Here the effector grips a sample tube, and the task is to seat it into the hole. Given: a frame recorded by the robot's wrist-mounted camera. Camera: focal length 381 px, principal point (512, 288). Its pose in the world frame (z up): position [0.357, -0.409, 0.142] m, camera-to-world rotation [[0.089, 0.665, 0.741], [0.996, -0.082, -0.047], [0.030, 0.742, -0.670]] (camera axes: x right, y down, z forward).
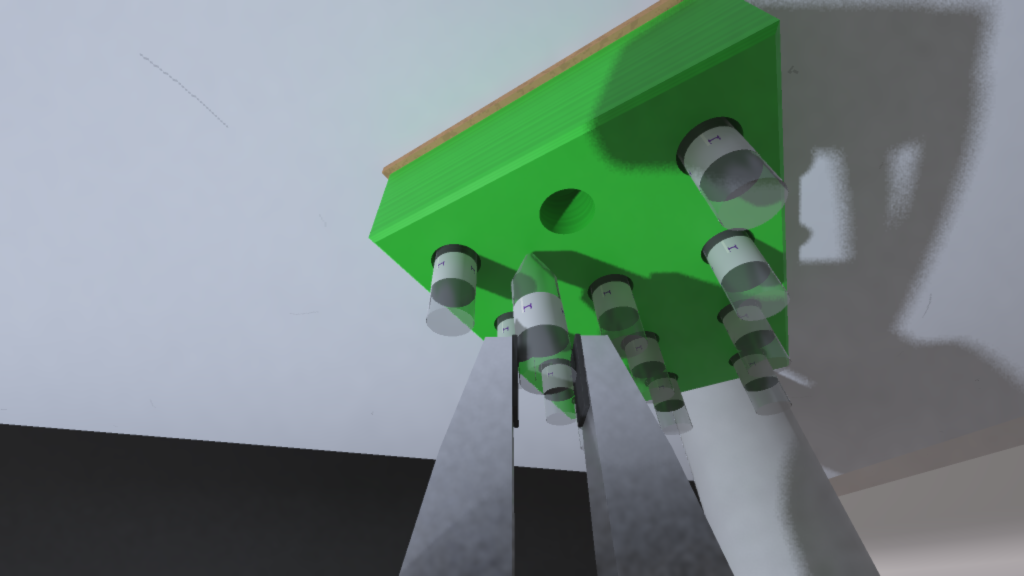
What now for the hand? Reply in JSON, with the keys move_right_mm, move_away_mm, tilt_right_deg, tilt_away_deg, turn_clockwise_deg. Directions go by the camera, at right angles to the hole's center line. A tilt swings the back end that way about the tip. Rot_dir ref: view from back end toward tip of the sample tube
{"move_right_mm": 14.0, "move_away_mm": -14.4, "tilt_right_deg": -2, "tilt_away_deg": 3, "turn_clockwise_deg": 0}
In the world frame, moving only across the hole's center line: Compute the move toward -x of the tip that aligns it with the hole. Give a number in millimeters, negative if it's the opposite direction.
15.6
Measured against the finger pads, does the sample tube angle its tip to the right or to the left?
Left
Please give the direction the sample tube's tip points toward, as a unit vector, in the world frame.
[0.06, -0.04, -1.00]
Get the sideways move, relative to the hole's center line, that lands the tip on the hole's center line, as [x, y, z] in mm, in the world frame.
[-15.6, 12.6, 0.0]
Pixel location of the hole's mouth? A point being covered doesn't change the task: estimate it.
(567, 212)
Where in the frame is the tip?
(530, 257)
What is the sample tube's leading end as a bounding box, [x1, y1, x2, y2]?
[524, 253, 535, 261]
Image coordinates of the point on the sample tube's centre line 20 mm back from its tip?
(536, 299)
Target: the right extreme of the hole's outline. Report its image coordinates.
(595, 208)
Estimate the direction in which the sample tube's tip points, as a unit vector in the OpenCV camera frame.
[-0.06, -0.70, 0.71]
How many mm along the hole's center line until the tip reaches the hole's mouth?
2.6 mm
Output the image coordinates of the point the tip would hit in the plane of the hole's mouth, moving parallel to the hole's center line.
(529, 252)
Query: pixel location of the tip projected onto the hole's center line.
(568, 217)
